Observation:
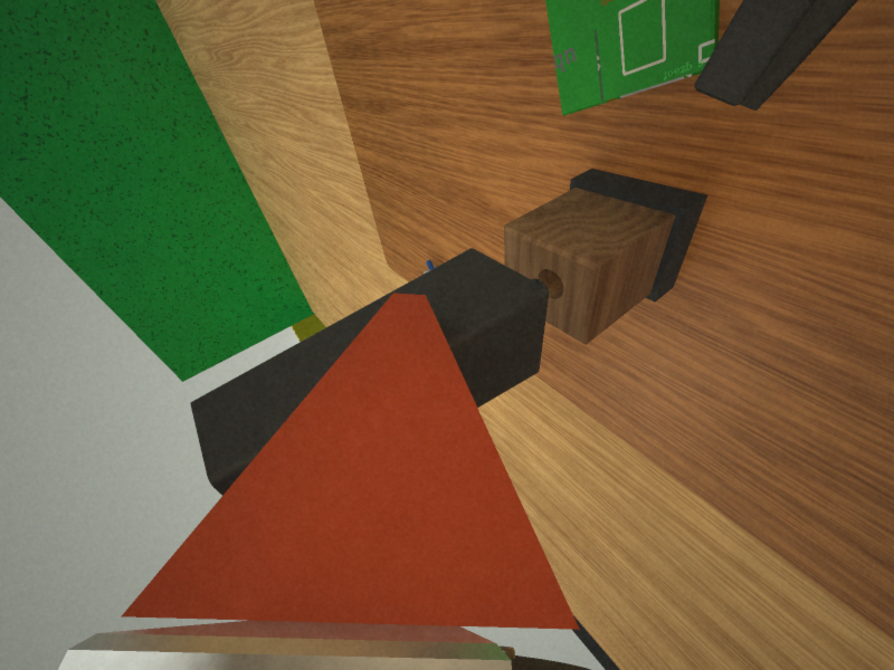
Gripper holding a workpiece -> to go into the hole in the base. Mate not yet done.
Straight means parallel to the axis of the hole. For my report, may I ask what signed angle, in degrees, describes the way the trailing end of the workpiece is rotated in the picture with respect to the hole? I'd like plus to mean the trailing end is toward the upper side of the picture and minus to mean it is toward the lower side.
+3°
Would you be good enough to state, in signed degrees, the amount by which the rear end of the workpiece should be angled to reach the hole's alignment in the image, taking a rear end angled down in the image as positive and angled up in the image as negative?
+3°
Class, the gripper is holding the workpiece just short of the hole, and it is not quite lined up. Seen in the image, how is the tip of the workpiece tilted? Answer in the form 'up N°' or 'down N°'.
down 3°
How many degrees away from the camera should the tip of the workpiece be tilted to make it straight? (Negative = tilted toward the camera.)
-2°
